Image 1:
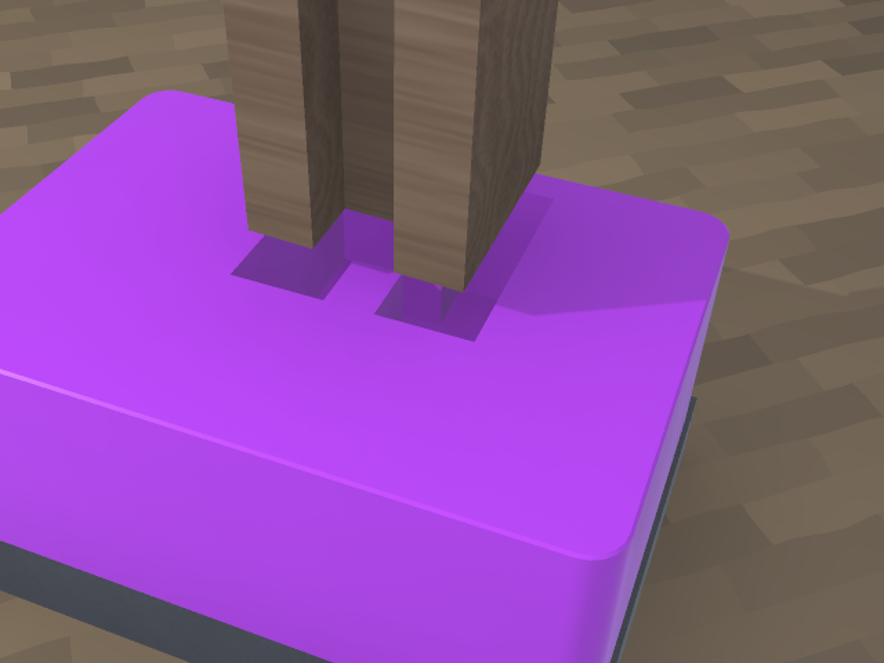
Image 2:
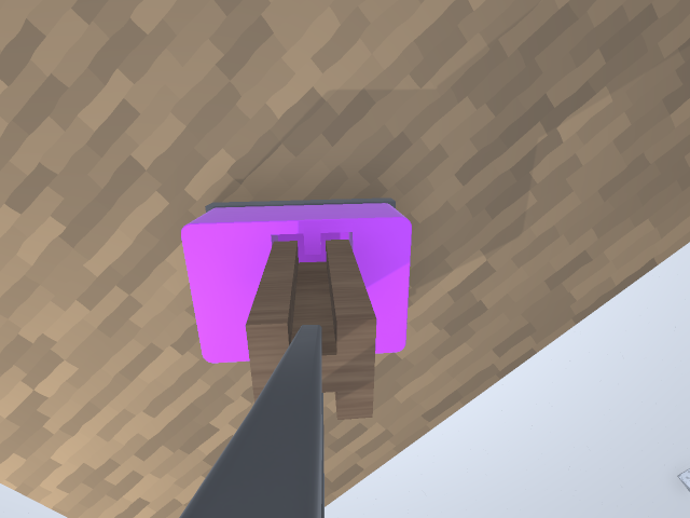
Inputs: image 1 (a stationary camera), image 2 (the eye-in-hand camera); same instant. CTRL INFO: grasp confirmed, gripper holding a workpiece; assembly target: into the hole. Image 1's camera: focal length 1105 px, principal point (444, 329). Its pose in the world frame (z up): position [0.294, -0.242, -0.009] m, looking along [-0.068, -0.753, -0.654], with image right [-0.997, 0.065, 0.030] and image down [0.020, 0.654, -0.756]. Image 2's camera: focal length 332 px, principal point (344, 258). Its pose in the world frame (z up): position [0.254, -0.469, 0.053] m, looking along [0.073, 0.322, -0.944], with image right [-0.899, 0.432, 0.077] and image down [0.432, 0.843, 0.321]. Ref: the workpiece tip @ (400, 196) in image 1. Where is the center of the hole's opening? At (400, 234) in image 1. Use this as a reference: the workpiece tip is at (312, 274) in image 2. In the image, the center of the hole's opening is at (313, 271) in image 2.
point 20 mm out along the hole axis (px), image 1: (400, 141)
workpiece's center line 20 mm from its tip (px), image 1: (401, 100)
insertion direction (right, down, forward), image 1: [-0.03, 0.76, 0.65]
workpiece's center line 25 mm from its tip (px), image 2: (313, 294)
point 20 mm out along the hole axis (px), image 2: (313, 285)
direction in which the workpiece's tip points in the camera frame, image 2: [-0.10, -0.36, 0.93]
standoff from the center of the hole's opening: 7.8 mm
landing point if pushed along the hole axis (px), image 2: (313, 269)
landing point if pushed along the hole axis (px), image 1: (400, 230)
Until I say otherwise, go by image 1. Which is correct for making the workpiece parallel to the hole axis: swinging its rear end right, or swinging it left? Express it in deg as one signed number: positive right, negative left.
0
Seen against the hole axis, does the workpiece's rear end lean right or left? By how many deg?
0°
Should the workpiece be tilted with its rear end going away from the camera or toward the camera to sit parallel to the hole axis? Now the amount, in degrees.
away, 2°
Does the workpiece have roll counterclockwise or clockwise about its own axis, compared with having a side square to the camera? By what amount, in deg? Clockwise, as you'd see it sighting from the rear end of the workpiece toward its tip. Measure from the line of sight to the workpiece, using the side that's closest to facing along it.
clockwise, 23°
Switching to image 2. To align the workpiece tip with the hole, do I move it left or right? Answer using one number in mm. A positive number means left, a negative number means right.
-0.6
